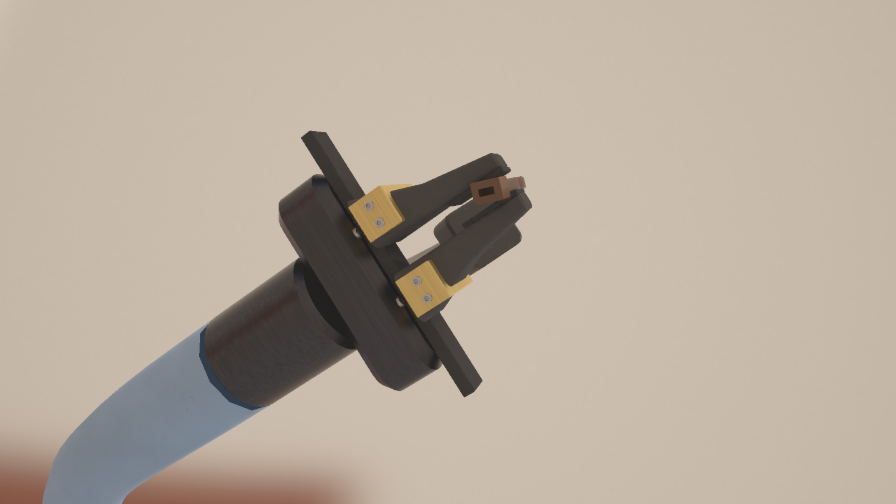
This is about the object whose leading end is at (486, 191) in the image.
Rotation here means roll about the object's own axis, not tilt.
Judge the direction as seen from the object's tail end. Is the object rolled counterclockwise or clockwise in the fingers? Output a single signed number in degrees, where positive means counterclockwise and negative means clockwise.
+21
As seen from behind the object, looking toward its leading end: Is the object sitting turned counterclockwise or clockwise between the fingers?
counterclockwise
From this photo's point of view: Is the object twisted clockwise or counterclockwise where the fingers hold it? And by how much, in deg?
clockwise, 21 deg
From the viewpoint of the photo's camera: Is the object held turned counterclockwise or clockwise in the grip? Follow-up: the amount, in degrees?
clockwise, 21 deg
